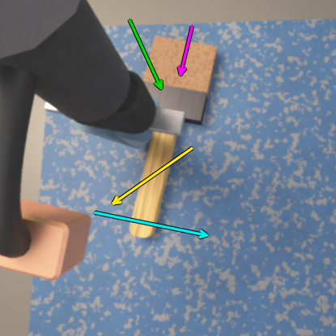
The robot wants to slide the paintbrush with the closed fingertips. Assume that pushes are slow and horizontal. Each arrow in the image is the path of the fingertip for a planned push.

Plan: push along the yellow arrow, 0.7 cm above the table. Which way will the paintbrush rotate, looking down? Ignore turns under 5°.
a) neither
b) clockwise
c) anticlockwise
b

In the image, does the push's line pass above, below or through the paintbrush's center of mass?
Below it

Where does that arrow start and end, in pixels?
From [191, 148] to [113, 203]
